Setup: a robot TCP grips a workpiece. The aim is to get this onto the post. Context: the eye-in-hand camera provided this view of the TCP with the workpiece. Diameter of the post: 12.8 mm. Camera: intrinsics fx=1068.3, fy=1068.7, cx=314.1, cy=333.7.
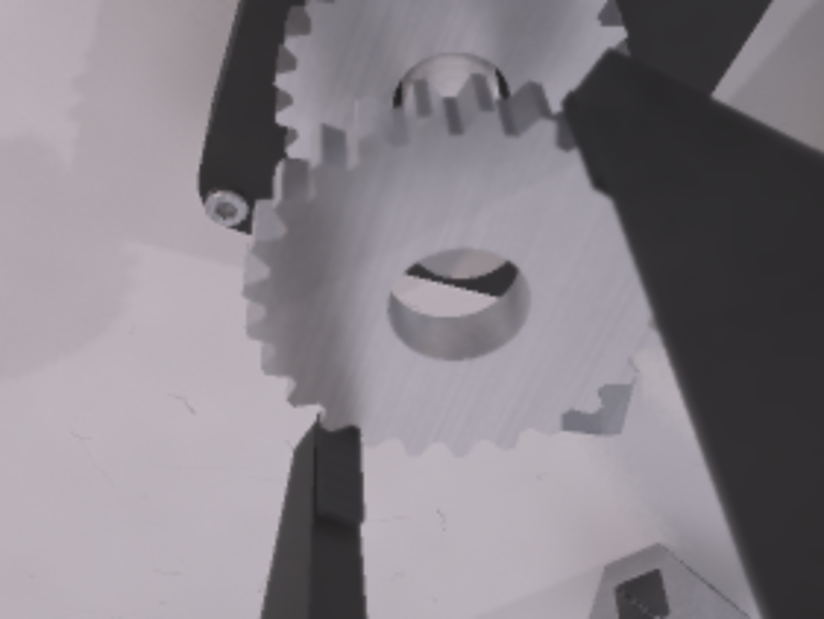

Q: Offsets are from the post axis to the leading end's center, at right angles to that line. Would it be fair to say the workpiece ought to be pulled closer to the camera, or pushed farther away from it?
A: pulled
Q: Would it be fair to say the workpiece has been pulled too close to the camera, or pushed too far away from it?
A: pushed
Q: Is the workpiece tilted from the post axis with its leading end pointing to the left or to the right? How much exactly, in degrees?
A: left, 2.9 deg
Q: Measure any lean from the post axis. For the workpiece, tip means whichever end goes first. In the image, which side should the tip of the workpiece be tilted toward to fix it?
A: Right
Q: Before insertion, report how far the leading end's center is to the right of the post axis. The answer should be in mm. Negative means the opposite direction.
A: -1.6
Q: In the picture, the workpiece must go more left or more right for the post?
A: More right
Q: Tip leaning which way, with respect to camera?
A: Away from the camera.
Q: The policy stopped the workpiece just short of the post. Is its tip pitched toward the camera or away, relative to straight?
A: Its tip is pitched away from the camera.
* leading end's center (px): (452, 264)
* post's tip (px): (463, 237)
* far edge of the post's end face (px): (467, 278)
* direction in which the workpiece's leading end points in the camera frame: [0.00, -0.64, 0.77]
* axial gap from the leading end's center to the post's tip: 2.4 mm
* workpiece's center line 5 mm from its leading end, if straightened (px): (454, 293)
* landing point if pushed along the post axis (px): (450, 251)
